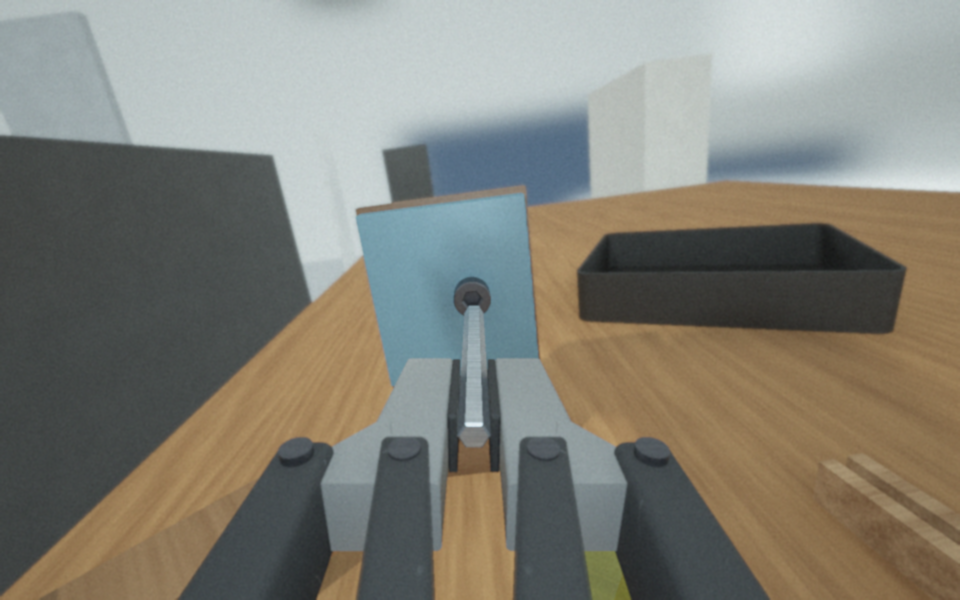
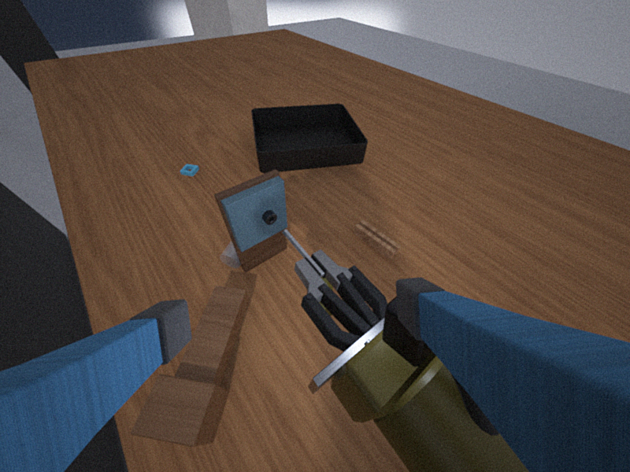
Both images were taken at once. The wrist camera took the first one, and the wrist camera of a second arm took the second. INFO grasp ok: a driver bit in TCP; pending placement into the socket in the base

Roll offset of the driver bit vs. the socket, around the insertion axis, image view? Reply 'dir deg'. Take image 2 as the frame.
cw 7
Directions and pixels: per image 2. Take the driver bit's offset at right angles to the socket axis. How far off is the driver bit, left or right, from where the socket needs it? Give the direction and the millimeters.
1.8 mm right
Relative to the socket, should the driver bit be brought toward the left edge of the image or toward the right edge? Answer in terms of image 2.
It should be brought toward the left edge.
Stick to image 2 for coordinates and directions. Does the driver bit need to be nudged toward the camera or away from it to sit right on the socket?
Away from it
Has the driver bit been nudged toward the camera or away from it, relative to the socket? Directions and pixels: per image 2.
Toward it
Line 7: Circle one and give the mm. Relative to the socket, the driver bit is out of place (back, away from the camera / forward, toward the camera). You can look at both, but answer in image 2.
Forward, toward the camera, 2.9 mm
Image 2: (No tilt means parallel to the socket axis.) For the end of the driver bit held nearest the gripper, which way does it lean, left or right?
left
